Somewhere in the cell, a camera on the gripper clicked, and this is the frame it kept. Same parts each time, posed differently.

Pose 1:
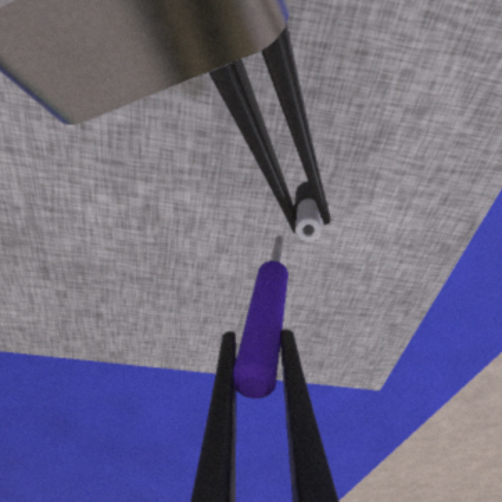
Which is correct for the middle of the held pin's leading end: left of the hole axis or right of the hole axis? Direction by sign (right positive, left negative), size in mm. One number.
-10.4

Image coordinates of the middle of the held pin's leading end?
(279, 235)

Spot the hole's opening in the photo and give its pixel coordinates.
(308, 230)

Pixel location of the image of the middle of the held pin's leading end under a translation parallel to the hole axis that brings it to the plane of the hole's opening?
(280, 235)

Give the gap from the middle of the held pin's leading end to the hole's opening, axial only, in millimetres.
0.2 mm

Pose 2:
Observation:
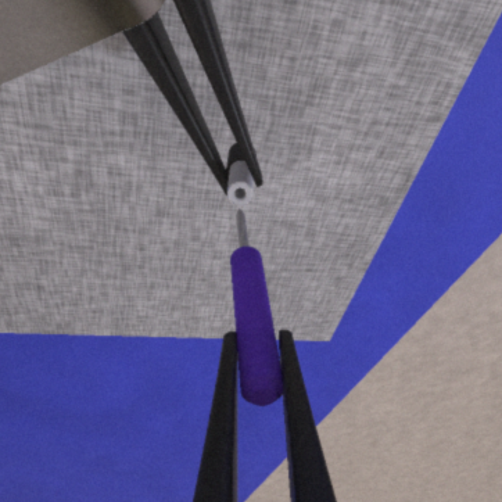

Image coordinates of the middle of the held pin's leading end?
(239, 208)

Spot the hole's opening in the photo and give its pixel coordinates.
(239, 194)

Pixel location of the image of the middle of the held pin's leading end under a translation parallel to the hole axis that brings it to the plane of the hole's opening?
(239, 203)

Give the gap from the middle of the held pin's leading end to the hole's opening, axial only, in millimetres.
5.2 mm

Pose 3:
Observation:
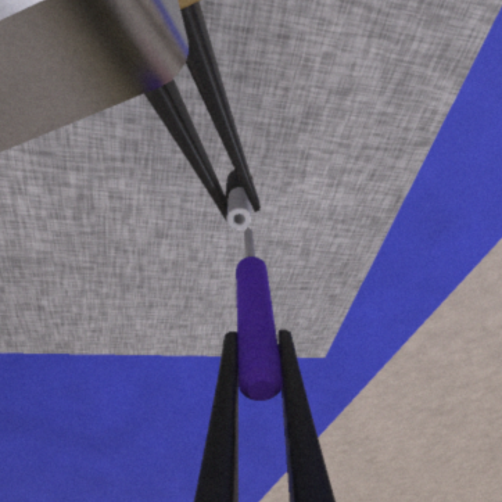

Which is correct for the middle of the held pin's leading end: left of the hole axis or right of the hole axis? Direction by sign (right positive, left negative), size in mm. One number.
3.5

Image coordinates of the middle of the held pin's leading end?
(247, 227)

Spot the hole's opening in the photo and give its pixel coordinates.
(239, 219)

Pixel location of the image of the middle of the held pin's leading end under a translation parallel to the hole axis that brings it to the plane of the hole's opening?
(247, 217)

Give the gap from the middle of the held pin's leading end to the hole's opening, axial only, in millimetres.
9.5 mm

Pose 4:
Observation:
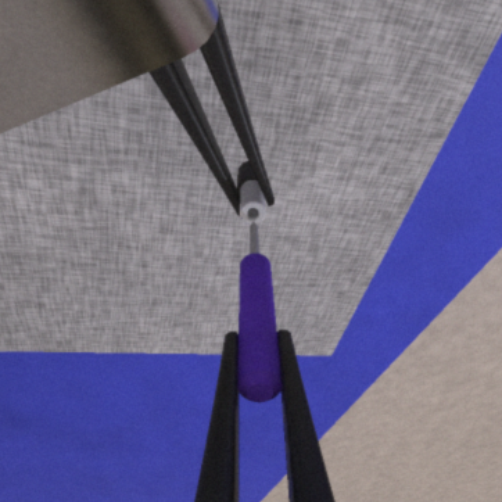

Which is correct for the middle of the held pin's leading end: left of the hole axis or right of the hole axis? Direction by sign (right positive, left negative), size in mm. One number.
0.2

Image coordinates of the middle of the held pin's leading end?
(253, 221)

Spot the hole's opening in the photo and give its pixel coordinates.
(252, 213)

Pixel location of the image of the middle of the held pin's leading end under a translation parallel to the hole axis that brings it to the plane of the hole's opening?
(253, 221)

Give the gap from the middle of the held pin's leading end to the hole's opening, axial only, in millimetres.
0.1 mm

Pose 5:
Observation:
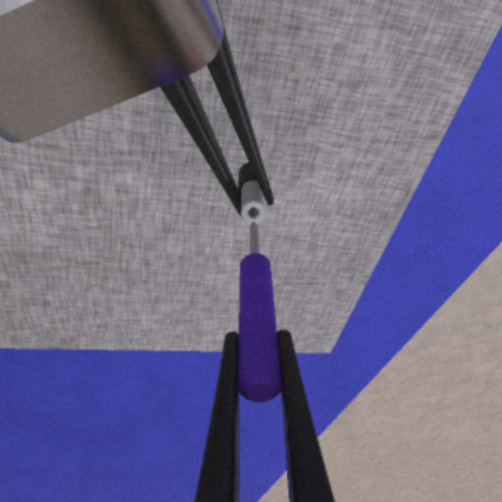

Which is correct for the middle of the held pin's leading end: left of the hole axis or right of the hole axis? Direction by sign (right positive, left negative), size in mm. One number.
0.0

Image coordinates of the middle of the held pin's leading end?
(253, 221)

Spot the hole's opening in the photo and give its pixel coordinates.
(253, 213)

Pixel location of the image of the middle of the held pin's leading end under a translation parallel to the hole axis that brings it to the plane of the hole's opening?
(253, 213)

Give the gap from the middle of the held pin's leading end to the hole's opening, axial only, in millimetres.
7.8 mm

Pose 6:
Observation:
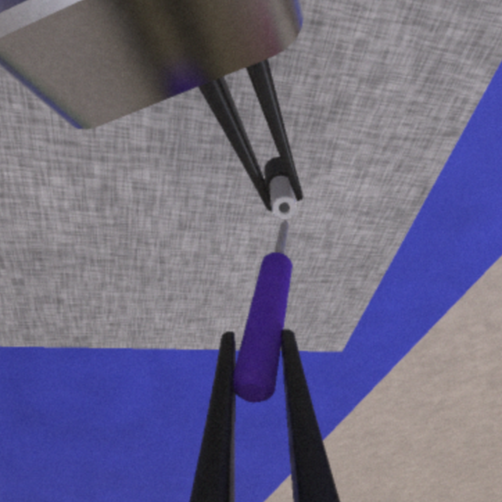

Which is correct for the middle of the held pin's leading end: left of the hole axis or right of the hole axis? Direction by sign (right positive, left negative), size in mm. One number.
-0.2

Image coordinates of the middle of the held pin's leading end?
(285, 220)

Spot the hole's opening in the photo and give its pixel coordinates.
(284, 208)

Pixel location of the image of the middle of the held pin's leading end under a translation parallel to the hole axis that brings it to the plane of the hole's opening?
(284, 211)

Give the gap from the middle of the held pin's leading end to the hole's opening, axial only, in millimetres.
7.8 mm

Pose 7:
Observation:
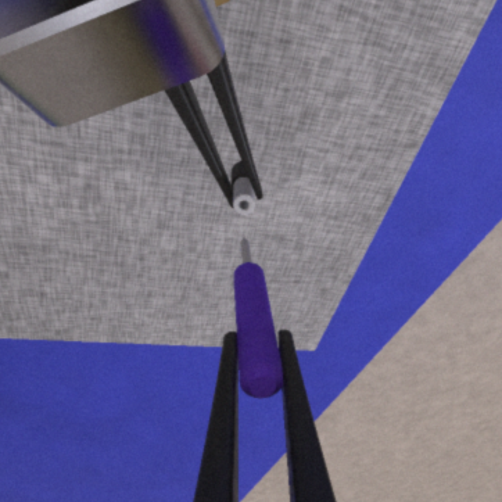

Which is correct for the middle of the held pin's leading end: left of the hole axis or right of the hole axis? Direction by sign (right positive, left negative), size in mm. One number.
-0.3

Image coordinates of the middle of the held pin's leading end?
(243, 237)

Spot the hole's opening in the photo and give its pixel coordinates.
(244, 205)

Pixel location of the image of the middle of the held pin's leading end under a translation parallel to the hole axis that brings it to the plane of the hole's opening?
(243, 207)

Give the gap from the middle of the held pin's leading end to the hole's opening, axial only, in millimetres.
29.6 mm

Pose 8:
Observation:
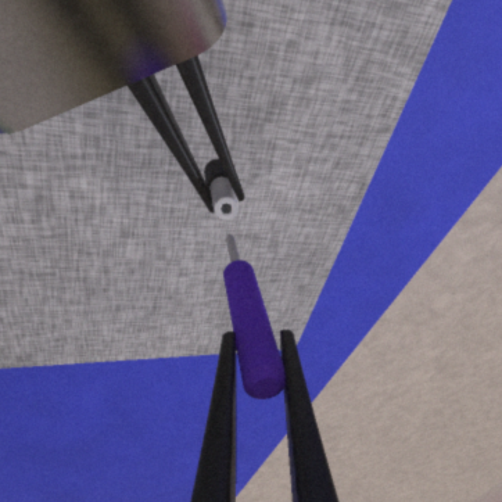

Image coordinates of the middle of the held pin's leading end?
(228, 233)

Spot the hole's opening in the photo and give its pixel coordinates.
(226, 209)

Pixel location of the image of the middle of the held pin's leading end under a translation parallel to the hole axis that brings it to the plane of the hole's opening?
(226, 224)

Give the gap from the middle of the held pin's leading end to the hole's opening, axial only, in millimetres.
8.0 mm
